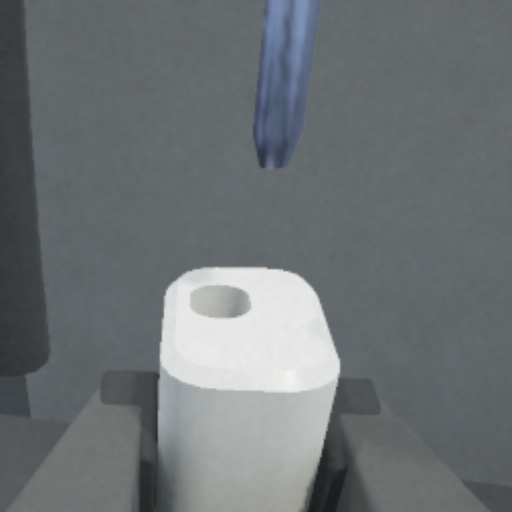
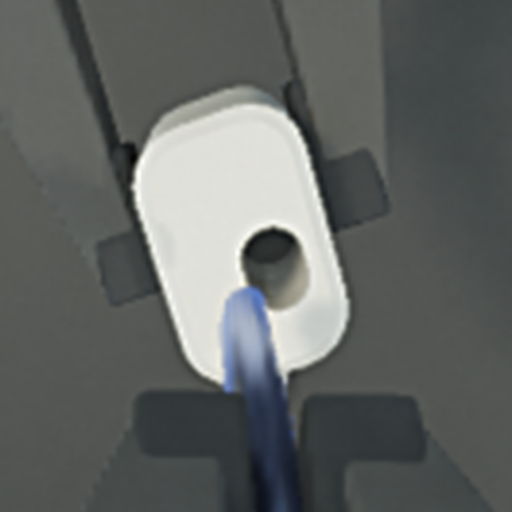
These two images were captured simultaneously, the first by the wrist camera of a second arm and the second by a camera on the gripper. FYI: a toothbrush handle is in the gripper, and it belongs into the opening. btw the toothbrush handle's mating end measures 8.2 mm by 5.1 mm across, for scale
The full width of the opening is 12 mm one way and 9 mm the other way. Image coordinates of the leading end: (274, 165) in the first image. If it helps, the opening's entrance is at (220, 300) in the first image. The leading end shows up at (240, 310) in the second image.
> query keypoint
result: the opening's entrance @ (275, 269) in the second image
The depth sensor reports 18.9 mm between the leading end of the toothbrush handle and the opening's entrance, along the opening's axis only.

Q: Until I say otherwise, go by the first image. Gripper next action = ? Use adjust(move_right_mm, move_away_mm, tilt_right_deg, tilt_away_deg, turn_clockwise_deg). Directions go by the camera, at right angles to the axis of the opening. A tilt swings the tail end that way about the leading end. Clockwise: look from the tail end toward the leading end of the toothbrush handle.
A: adjust(-5.4, -0.2, 1, -3, -29)

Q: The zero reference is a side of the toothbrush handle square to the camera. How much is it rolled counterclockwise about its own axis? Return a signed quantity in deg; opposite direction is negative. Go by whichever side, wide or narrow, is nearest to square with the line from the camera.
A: -22
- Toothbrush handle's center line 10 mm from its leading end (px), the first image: (284, 75)
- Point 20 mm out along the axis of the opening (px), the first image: (233, 155)
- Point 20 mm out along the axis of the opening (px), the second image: (283, 300)
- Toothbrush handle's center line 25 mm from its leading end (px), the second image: (251, 373)
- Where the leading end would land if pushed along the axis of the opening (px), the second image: (237, 280)
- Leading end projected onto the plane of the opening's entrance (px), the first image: (256, 302)

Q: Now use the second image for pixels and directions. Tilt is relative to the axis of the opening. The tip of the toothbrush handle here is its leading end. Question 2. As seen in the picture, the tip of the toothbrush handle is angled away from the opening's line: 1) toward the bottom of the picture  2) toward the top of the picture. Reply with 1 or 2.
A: 2

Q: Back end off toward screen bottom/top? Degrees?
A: Toward screen bottom, 3°

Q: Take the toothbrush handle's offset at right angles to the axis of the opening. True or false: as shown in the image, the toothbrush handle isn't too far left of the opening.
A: False

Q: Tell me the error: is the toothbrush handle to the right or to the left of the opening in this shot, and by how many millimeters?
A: To the left, 5.1 millimeters
